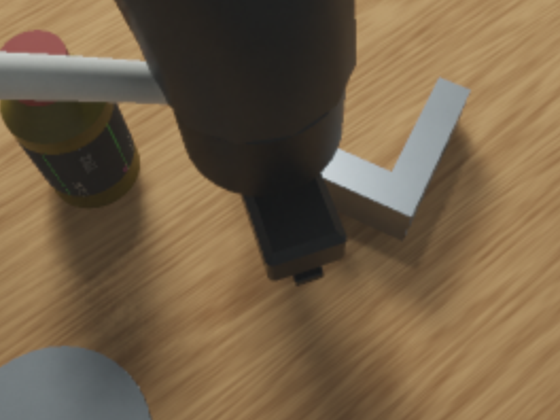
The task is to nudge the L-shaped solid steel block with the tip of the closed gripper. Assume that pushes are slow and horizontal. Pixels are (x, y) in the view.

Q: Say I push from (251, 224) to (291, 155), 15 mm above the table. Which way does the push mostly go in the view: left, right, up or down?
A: up

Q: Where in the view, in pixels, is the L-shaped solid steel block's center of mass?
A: (385, 166)

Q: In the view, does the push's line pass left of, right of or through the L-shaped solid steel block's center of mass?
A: Left of it

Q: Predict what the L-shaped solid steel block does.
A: It slides, and turns clockwise by about 15° (seen from above).
